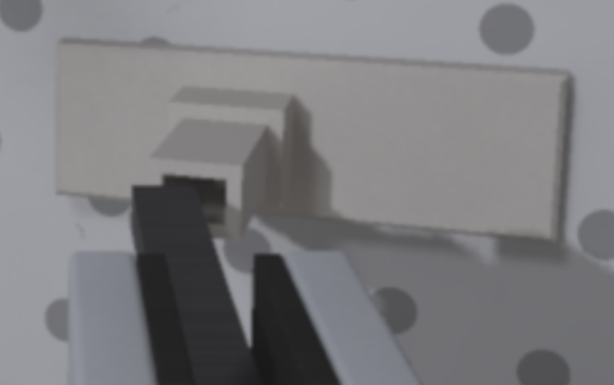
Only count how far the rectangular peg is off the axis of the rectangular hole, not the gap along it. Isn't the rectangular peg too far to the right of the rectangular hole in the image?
No
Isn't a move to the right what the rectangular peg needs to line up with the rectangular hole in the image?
Yes
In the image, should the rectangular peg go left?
No
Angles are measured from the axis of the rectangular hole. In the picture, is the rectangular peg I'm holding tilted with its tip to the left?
Yes
